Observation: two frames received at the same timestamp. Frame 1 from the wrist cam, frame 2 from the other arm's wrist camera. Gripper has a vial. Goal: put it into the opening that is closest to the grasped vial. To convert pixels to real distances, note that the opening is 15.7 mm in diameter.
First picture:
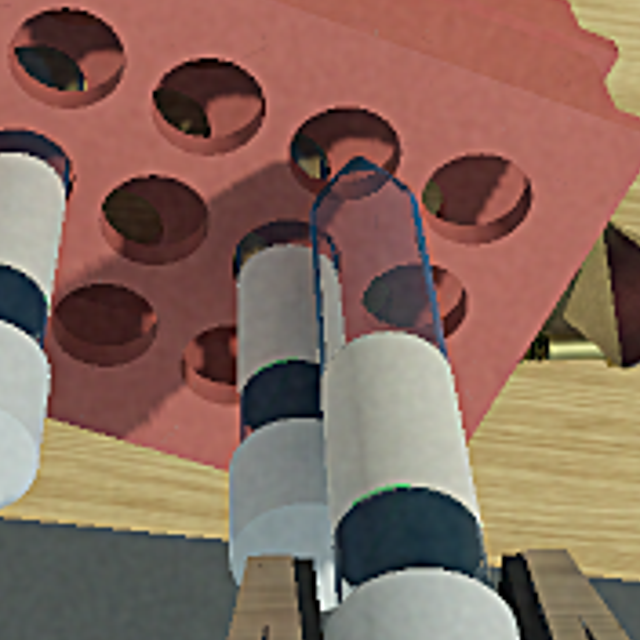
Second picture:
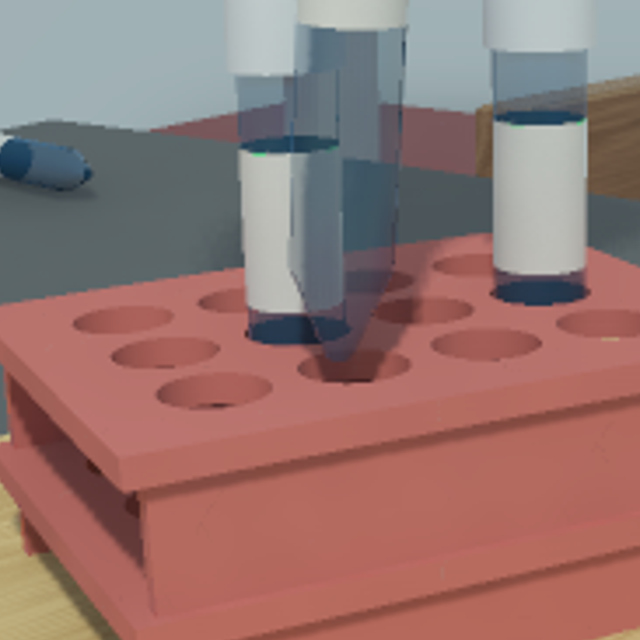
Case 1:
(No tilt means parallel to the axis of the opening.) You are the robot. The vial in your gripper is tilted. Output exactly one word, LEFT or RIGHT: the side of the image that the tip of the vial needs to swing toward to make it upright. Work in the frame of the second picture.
RIGHT

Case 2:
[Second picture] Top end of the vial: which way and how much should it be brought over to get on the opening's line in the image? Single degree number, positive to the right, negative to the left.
-4°

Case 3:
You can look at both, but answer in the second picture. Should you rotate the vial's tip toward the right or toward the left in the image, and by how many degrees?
Toward the right, 4°

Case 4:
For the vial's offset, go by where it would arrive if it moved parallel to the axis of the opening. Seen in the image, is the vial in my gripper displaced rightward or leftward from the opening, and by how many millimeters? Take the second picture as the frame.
Leftward, 2.1 mm

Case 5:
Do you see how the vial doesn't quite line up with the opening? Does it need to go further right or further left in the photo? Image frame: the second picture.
It needs to go further right.

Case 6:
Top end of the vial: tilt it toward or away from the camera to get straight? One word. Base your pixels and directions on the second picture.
away

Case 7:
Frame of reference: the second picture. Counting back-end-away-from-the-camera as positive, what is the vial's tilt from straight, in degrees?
-2 degrees
